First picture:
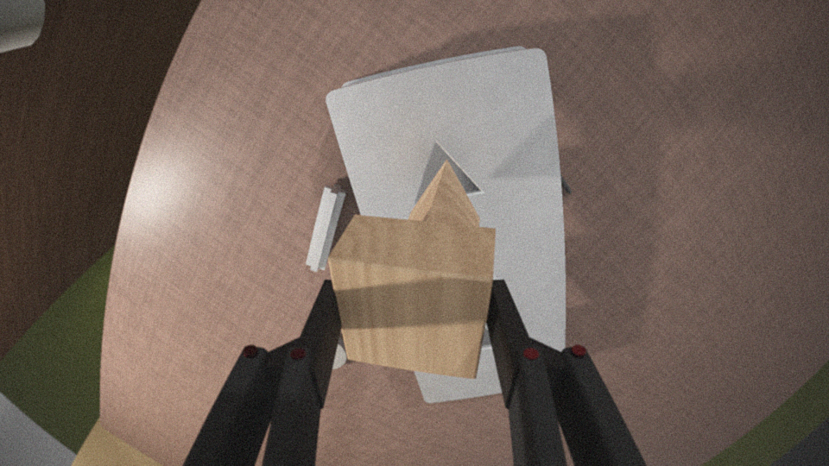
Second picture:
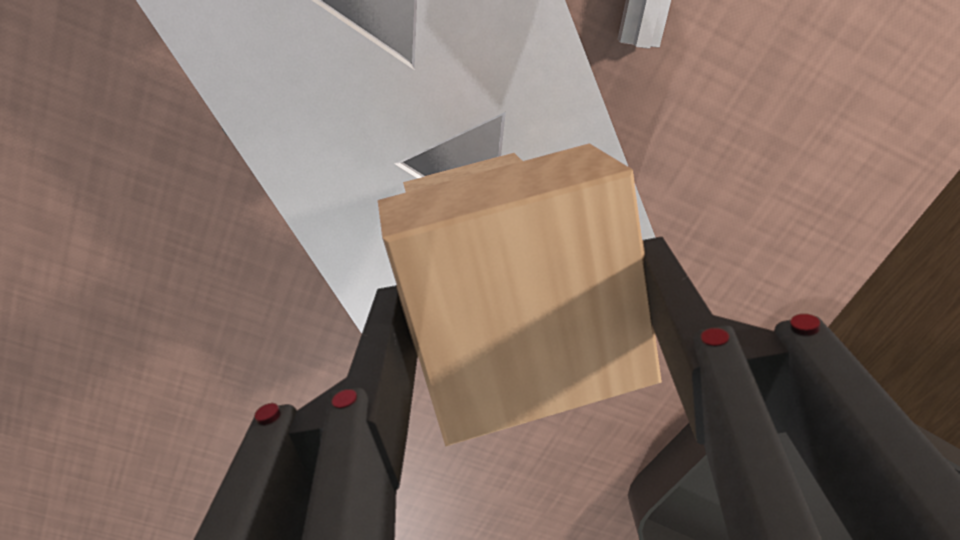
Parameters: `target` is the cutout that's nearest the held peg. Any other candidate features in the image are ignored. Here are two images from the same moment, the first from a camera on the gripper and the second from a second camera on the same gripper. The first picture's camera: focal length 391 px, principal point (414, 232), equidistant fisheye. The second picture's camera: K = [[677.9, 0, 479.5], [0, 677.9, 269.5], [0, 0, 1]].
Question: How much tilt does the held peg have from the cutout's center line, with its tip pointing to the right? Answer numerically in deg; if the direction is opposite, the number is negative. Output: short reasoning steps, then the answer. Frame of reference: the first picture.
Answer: Tip at (445, 197)
50 mm back along its center line: (431, 249)
If it were straight, that would be at (449, 241)
The difference has a component of 19.7 px to the left
At about 2.22 px/mm, that's 19.7 / 2.22 = 8.9 mm
Its back end leans asin(8.9 / 50) = 10° that way, so its tip points to the right
Final answer: 10
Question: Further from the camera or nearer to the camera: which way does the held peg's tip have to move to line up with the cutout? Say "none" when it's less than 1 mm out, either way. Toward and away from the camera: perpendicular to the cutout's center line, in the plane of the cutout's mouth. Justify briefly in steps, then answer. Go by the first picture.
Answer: The first picture: tip at (445, 197), cutout at (444, 180)
The second picture: tip at (466, 198), cutout at (464, 168)
Let g be the gap along the axis, d the offset away from the first picture's camera, and s the offset to the right in the first picture
s ≈ -0.1 mm
In the first picture it looks 9.5 mm out along the axis: 0.36 g + 0.93 d = 9.5
In the second picture it looks 10.5 mm out along the axis: 0.35 g - 0.89 d + 0.29 s = 10.5
Solving: g = 28.3 mm, d = -0.7 mm
Final answer: none
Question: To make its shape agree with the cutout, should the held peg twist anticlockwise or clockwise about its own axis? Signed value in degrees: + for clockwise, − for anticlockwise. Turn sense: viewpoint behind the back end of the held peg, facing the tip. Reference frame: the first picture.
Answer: -13
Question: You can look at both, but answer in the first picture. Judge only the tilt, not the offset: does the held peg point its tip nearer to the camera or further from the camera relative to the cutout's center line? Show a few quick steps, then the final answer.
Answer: Tip at (445, 197)
50 mm back along its center line: (431, 249)
If it were straight, that would be at (449, 241)
The difference has a component of 6.9 px further from the camera
At about 1.92 px/mm, that's 6.9 / 1.92 = 3.6 mm
Its back end leans asin(3.6 / 50) = 4° that way, so its tip points nearer to the camera
Final answer: nearer
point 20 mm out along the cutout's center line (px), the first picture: (445, 192)
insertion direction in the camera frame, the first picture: [0.03, -0.48, 0.88]
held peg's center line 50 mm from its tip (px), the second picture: (493, 245)
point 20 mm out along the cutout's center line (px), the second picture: (465, 188)
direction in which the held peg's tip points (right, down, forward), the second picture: [-0.17, -0.36, 0.92]
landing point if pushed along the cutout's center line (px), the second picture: (465, 170)
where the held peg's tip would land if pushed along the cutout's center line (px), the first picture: (443, 179)
